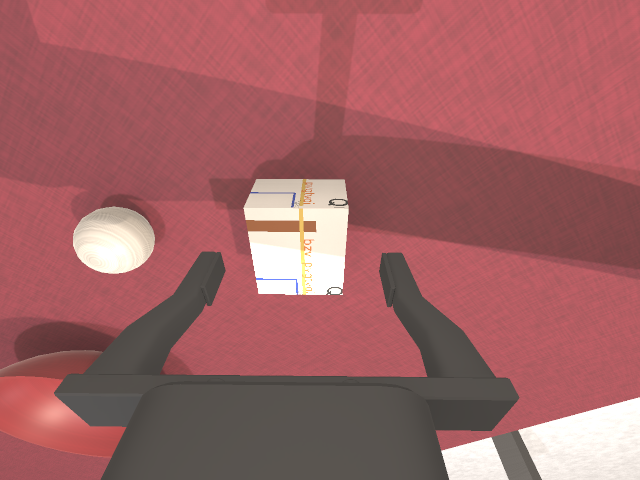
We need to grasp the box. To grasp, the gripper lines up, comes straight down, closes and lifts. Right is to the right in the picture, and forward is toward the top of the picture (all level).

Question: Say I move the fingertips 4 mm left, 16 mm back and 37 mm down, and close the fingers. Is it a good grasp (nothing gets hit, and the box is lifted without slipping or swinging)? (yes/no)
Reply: yes

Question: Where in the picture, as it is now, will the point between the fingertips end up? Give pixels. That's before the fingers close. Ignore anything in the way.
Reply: [299, 241]

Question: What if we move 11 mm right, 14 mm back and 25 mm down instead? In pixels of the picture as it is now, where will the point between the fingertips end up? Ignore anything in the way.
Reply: [324, 251]

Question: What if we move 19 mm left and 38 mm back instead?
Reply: [269, 314]

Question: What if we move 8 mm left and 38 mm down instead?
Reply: [292, 217]

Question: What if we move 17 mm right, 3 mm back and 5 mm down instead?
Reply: [338, 260]
